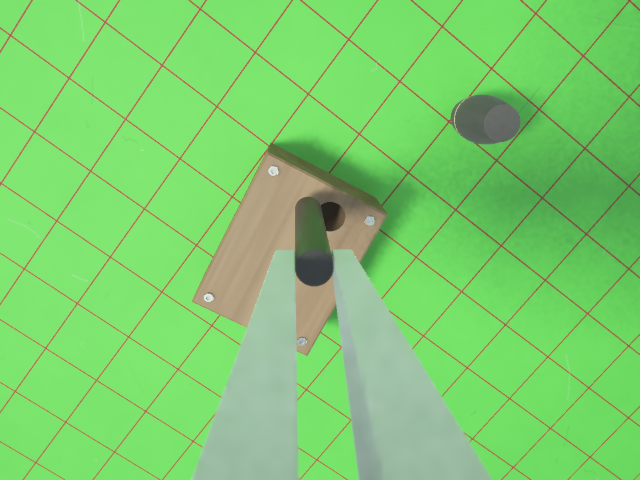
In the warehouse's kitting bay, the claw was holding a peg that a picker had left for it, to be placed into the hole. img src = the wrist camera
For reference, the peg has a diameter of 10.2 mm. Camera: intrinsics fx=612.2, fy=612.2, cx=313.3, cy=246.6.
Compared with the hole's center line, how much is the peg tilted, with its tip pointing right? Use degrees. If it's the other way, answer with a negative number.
0
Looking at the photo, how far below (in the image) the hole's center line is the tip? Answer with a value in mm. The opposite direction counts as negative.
-5
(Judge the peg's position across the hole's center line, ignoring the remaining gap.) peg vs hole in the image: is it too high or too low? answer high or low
high
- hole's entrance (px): (330, 216)
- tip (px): (308, 209)
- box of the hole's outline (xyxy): [315, 201, 345, 231]
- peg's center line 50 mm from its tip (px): (311, 242)
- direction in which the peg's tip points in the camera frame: [-0.03, -0.26, 0.97]
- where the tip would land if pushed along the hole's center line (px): (307, 204)
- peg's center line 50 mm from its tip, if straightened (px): (311, 242)
